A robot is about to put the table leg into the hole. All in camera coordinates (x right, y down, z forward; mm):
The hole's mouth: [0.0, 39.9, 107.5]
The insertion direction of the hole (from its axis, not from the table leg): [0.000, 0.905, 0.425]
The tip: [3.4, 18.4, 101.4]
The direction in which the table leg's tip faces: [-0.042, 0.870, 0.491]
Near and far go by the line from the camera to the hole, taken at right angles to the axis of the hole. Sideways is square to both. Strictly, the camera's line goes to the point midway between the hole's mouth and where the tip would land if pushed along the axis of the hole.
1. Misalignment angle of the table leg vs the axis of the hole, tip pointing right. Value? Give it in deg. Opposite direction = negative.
-3

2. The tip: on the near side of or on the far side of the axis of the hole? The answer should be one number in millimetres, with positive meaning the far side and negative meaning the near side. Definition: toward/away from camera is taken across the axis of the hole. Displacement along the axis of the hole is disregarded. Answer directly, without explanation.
3.7

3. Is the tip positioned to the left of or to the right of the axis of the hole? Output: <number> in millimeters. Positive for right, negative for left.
3.3

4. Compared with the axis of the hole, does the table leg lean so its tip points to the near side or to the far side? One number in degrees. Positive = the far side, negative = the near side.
4
